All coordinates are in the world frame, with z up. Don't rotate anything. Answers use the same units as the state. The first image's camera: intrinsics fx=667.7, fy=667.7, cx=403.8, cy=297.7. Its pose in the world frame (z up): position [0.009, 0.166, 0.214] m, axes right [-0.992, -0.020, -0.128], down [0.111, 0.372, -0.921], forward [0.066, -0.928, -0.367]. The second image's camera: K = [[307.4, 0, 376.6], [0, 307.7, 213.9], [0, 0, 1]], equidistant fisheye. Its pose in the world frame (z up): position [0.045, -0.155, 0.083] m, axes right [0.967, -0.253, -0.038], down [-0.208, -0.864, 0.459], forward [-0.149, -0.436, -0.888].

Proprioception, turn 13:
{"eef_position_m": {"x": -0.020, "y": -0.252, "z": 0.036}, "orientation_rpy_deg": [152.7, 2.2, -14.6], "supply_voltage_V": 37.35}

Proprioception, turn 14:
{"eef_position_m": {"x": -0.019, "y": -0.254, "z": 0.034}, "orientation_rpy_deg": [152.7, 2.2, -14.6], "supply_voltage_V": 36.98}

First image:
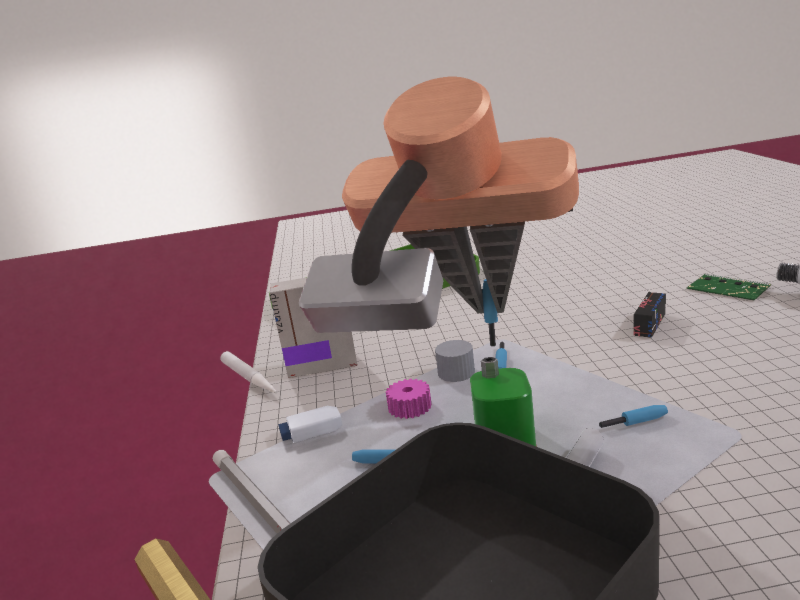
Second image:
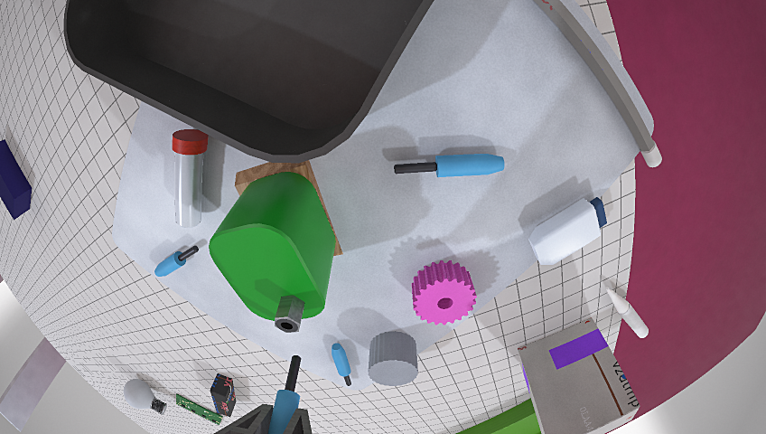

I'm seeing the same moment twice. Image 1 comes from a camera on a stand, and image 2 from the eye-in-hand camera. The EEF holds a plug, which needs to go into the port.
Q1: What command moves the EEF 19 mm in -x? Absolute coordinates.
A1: {"x": -0.038, "y": -0.254, "z": 0.034}
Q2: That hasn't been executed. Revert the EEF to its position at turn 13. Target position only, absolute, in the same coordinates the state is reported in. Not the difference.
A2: {"x": -0.020, "y": -0.252, "z": 0.036}
